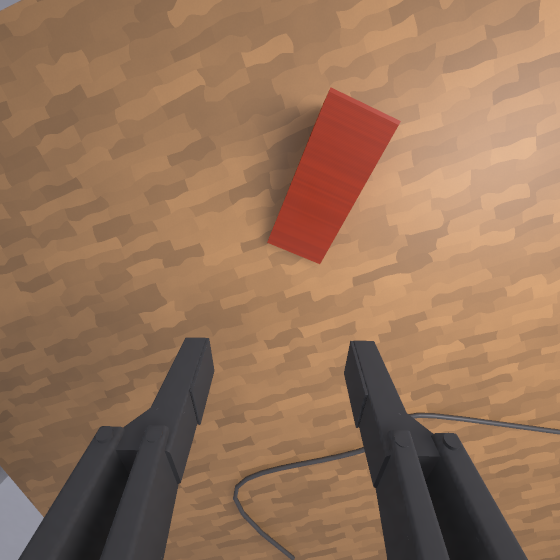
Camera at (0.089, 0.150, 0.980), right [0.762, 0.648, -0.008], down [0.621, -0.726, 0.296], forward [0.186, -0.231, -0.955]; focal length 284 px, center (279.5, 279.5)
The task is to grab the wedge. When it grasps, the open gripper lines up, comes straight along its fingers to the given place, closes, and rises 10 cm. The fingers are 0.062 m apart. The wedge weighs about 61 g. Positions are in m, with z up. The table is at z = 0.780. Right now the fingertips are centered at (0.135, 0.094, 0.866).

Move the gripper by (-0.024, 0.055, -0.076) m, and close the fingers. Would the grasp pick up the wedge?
No

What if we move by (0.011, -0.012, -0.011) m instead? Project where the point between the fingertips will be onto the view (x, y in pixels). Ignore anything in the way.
(280, 373)

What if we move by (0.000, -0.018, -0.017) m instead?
(257, 360)

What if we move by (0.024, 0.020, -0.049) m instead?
(329, 313)

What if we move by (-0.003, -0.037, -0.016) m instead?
(231, 381)
